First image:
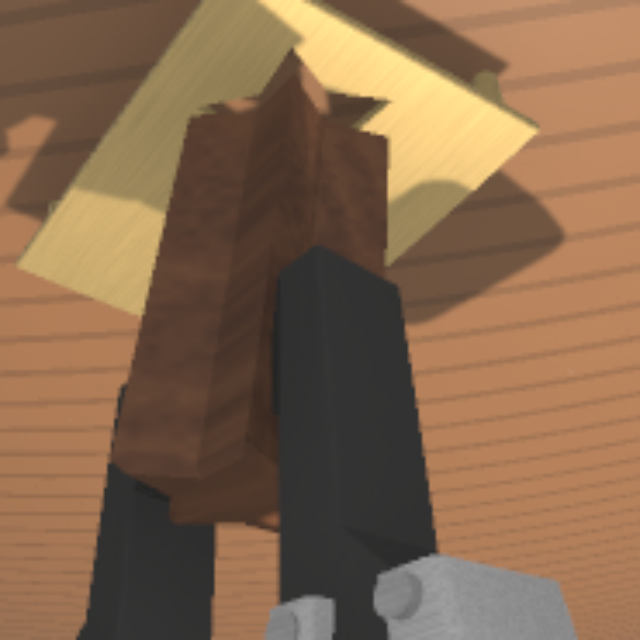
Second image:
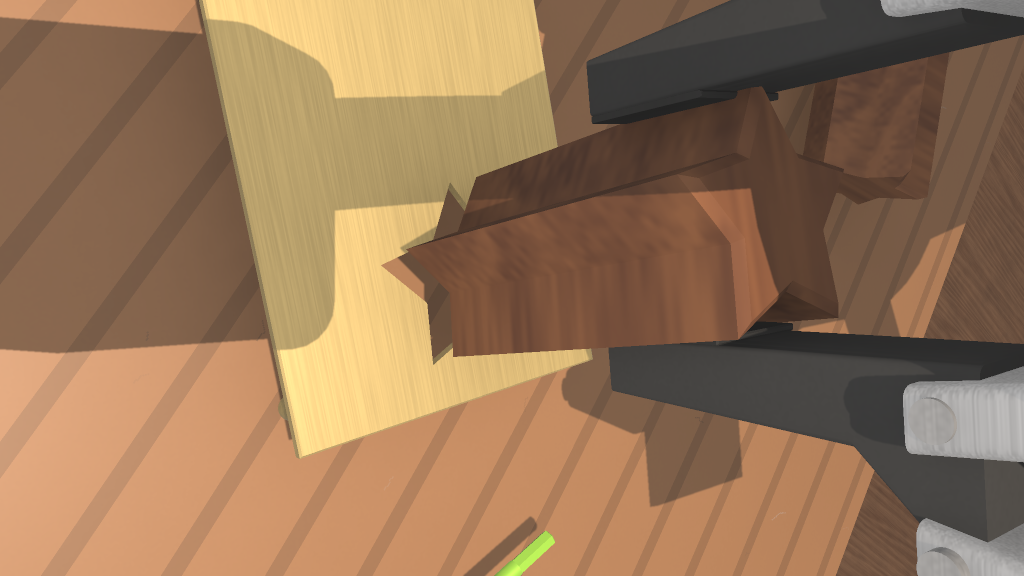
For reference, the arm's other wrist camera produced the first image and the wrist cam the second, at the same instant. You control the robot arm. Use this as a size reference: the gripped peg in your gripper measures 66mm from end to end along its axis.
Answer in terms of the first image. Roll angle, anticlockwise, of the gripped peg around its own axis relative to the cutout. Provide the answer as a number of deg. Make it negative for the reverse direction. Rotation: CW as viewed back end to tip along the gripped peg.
-6

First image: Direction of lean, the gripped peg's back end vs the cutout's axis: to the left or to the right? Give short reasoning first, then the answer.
Tip at (287, 143)
50 mm back along its center line: (254, 399)
If it were straight, that would be at (289, 392)
The difference has a component of 35.4 px to the left
At about 7.25 px/mm, that's 35.4 / 7.25 = 4.9 mm
Its back end leans asin(4.9 / 50) = 6° that way, so its tip points to the right
So: Left

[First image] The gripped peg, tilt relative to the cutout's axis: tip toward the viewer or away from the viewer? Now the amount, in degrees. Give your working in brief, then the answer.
Tip at (287, 143)
50 mm back along its center line: (254, 399)
If it were straight, that would be at (289, 392)
The difference has a component of 8.1 px away from the viewer
At about 3.59 px/mm, that's 8.1 / 3.59 = 2.3 mm
Its back end leans asin(2.3 / 50) = 3° that way, so its tip points toward the viewer
So: Toward, 3°
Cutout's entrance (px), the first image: (295, 127)
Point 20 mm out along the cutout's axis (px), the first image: (297, 210)
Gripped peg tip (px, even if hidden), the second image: (485, 272)
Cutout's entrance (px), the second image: (467, 276)
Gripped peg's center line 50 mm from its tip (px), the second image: (687, 232)
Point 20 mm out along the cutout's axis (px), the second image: (527, 275)
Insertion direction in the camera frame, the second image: [-0.56, 0.00, 0.83]
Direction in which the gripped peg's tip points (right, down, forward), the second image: [-0.59, 0.10, 0.80]
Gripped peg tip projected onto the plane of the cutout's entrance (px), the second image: (472, 272)
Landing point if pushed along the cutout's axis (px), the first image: (287, 125)

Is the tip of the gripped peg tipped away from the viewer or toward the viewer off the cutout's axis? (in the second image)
Toward

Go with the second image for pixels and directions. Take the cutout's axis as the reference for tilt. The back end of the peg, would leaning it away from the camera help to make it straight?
No
